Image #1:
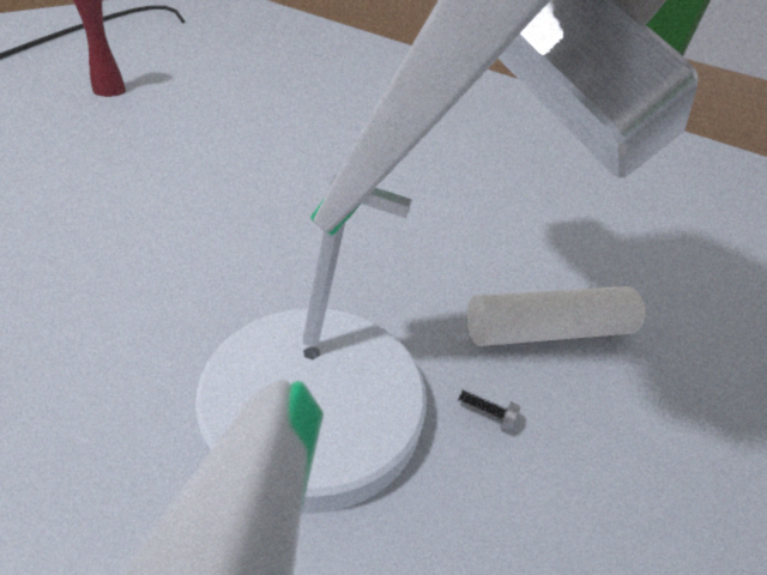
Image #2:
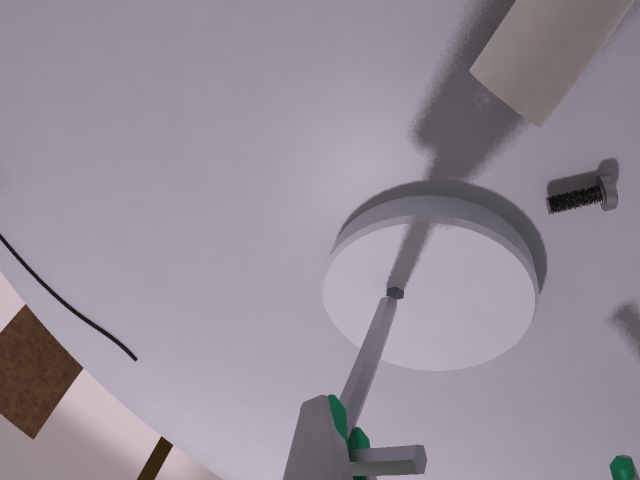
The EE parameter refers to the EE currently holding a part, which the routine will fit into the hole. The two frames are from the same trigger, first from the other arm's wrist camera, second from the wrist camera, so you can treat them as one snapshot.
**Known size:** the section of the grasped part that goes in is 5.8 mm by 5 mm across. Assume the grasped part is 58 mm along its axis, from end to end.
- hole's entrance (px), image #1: (311, 352)
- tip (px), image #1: (310, 342)
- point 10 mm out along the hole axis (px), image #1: (312, 332)
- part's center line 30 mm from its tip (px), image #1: (326, 264)
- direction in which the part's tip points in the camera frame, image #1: [-0.23, 0.83, 0.51]
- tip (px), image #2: (389, 302)
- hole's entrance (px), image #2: (395, 293)
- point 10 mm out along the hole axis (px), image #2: (389, 318)
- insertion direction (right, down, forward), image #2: [0.30, -0.60, 0.74]
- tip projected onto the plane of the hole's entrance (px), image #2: (391, 292)
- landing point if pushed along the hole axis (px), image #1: (309, 350)

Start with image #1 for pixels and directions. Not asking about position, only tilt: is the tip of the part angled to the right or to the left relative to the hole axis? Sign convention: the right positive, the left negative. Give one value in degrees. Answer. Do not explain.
-7.8

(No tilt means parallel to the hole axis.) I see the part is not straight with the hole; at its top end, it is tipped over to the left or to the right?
It is tipped to the right.

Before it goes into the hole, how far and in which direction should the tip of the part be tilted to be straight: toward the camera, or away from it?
9.3° away from the camera

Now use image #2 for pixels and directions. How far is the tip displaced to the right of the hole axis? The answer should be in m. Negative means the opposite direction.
-0.001

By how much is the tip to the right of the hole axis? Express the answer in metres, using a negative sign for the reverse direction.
-0.001
